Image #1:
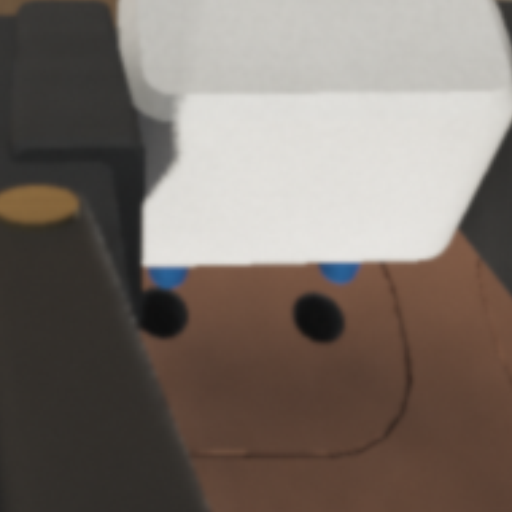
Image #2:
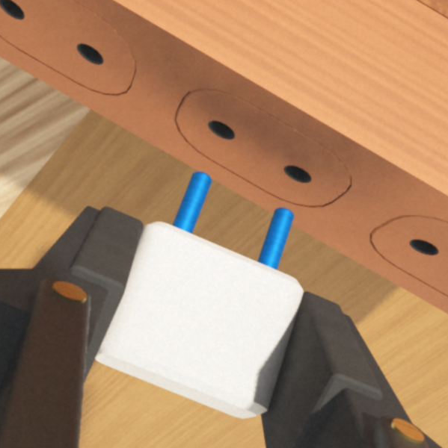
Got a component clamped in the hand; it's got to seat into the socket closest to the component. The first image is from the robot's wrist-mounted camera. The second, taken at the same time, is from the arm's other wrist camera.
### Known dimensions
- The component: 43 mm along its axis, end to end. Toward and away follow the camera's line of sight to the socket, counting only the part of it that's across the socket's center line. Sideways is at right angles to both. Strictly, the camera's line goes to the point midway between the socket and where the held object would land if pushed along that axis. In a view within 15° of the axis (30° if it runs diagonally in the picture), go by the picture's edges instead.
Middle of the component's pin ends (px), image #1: (252, 269)
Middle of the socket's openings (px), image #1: (240, 314)
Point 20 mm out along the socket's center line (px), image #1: (286, 223)
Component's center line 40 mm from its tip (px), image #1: (316, 49)
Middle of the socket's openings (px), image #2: (259, 152)
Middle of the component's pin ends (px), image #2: (244, 193)
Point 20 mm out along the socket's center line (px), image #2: (219, 229)
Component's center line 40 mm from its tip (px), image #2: (179, 374)
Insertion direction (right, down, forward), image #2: [0.44, -0.82, 0.37]
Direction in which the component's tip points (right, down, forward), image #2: [0.33, -0.86, 0.39]
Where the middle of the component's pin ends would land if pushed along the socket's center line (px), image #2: (264, 155)
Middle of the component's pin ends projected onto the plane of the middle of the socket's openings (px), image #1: (230, 314)

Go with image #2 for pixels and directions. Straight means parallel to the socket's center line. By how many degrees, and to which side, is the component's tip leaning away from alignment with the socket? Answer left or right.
7 degrees, left

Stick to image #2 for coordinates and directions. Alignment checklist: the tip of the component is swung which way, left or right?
left
